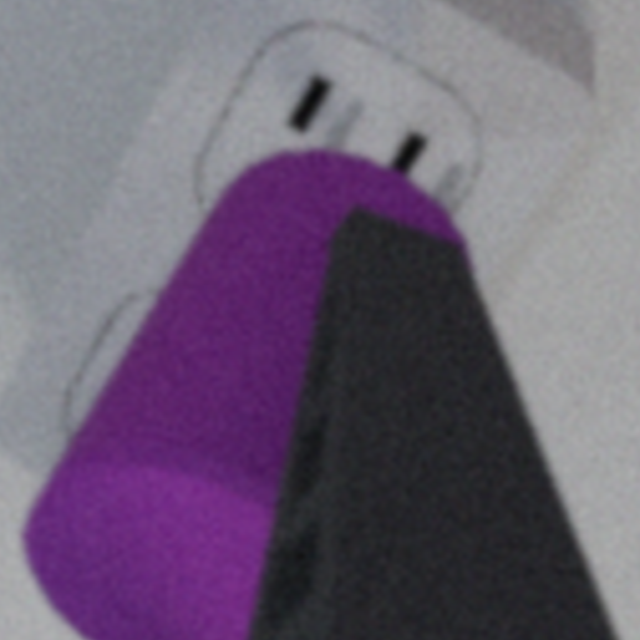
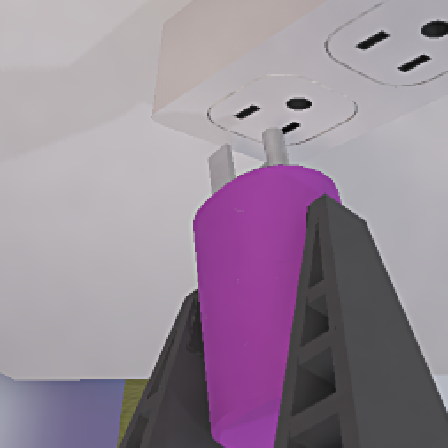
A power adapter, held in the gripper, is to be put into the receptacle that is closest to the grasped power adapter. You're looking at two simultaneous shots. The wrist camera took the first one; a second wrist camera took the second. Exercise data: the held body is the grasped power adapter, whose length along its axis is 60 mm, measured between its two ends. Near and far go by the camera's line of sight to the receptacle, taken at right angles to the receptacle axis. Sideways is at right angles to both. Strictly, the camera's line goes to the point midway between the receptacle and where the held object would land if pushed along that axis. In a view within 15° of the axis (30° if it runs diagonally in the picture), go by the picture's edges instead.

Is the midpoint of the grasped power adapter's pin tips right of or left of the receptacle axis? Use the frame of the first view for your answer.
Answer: Right
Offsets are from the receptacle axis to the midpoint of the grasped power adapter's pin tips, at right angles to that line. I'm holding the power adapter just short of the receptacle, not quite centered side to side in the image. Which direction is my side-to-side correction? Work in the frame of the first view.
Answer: Leftward.
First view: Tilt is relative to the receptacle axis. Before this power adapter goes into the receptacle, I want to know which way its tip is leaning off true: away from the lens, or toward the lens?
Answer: Toward the lens
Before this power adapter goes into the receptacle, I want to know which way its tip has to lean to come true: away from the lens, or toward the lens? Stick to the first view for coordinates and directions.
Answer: Away from the lens
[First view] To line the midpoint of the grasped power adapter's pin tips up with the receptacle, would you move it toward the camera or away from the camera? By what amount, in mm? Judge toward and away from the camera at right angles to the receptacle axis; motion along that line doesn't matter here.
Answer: Away, 4.0 mm
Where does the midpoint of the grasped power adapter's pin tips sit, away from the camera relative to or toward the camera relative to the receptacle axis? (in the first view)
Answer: Toward
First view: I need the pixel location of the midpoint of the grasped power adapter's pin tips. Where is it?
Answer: (375, 180)
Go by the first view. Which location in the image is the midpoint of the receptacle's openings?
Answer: (336, 167)
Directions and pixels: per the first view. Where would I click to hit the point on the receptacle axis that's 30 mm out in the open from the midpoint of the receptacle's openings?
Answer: (285, 273)
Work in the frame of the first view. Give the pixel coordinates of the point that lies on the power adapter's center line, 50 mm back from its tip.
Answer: (221, 505)
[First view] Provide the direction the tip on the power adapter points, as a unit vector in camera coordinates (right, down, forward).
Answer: [0.24, -0.44, 0.86]
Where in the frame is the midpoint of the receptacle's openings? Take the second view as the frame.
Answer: (282, 113)
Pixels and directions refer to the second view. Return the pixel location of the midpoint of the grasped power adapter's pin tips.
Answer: (255, 147)
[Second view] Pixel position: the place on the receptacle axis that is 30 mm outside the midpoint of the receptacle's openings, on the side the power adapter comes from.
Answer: (280, 237)
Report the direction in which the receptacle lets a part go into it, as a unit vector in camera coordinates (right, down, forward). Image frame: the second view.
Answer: [-0.02, -0.85, 0.53]
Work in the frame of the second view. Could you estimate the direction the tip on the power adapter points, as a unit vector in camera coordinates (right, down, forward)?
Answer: [-0.20, -0.71, 0.68]
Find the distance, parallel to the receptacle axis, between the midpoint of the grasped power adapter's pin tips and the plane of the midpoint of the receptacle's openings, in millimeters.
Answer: 8.5 mm
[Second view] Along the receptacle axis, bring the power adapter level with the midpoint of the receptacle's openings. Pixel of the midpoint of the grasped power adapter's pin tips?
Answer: (256, 114)
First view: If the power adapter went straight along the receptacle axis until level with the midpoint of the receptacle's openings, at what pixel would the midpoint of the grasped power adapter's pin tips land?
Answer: (385, 154)
